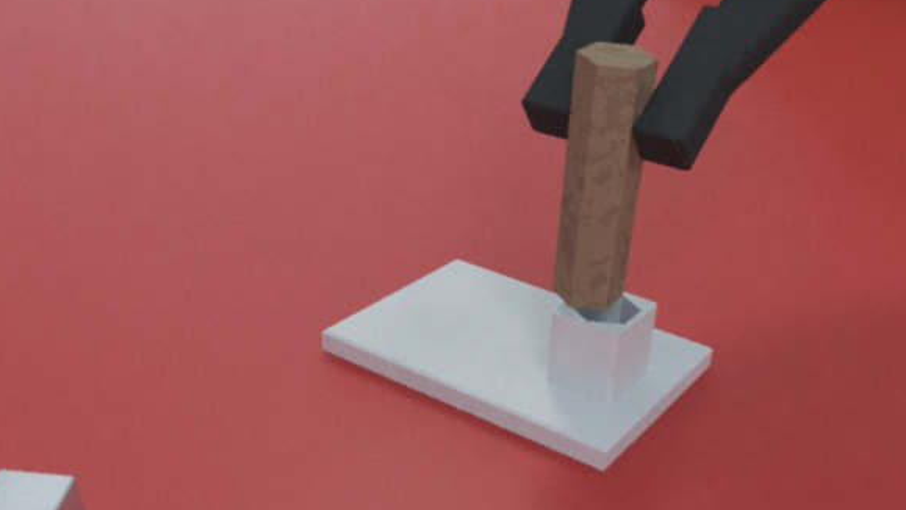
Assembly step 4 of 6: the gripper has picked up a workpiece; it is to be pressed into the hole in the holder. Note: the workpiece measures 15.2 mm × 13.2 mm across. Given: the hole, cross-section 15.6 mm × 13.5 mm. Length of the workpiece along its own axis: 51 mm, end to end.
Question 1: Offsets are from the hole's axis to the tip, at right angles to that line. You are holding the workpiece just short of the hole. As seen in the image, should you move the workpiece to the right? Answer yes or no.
Yes
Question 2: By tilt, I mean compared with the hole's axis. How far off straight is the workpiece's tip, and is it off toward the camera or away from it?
5°, away from the camera
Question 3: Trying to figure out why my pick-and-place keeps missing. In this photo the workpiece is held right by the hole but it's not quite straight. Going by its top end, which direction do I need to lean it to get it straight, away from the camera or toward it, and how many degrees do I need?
Away from the camera, 5°
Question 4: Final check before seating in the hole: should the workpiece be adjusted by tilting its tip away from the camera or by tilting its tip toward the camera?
It should be adjusted by tilting its tip 5° toward the camera.
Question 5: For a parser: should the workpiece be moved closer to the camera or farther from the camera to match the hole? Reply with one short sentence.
It should be moved closer to the camera.
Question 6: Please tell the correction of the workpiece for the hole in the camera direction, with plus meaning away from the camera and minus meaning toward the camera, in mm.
-2.7 mm
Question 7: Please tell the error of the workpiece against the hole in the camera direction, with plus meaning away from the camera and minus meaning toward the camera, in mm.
+2.7 mm
